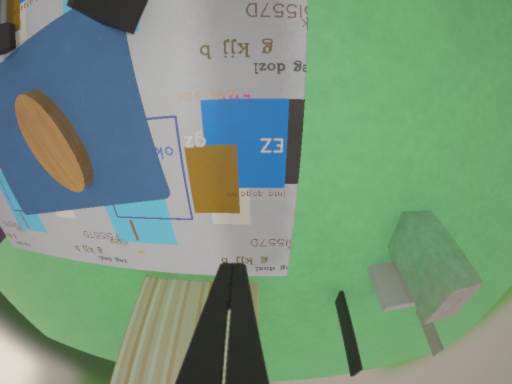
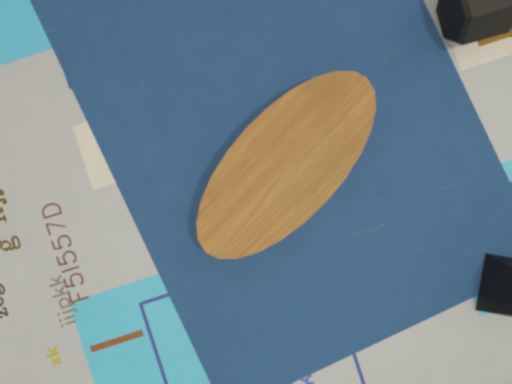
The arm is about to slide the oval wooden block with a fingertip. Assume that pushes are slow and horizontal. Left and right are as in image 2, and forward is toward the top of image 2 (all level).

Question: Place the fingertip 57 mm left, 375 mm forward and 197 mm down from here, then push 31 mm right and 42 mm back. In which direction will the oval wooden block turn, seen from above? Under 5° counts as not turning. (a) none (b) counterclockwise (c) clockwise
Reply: c
